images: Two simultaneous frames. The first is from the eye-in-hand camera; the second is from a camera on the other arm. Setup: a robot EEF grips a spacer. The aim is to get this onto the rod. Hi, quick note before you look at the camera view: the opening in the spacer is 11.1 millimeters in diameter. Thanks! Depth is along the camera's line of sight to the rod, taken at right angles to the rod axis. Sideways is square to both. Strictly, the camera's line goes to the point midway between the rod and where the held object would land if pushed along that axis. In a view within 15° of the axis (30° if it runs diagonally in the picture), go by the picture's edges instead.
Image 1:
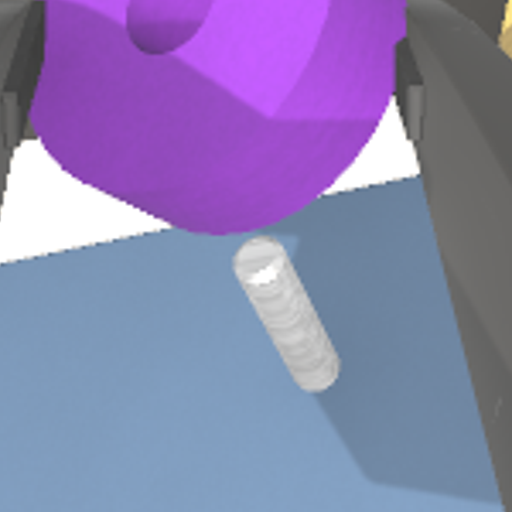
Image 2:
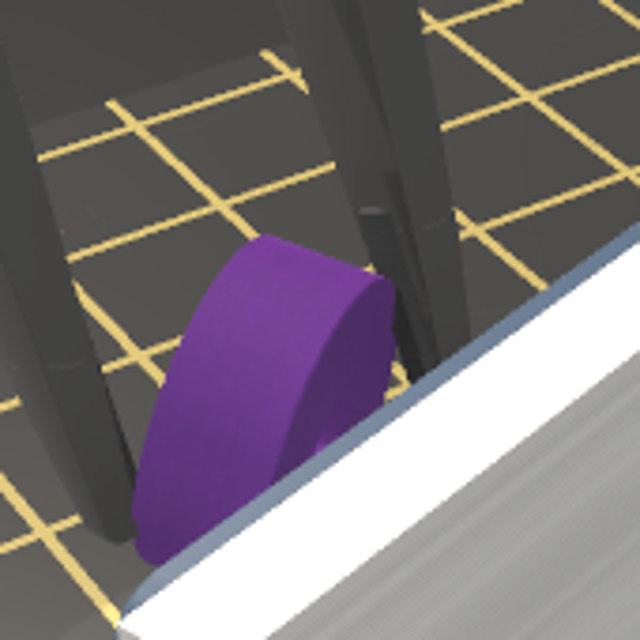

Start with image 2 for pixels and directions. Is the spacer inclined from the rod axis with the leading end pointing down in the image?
no

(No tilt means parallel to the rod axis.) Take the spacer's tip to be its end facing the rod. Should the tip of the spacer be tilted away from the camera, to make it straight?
No

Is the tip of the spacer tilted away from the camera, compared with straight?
Yes

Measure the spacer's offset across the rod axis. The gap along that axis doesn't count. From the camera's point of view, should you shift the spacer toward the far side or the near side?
The near side

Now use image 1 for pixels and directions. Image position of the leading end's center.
[249, 54]

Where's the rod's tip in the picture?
[256, 255]

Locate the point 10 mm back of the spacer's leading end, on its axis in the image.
[194, 18]

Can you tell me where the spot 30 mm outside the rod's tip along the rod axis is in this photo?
[173, 98]

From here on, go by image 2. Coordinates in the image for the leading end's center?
[330, 444]

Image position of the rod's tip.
[468, 522]

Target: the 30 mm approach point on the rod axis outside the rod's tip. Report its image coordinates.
[254, 415]

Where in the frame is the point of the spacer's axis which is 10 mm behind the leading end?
[247, 413]

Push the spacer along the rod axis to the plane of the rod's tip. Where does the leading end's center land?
[515, 536]

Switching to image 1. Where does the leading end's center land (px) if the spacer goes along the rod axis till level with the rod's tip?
[313, 193]

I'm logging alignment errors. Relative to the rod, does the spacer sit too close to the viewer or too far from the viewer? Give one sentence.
It sits too far from the viewer.

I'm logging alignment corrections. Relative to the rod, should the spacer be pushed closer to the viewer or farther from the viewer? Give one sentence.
It should be pushed closer to the viewer.

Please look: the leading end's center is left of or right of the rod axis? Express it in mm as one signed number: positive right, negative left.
9.1
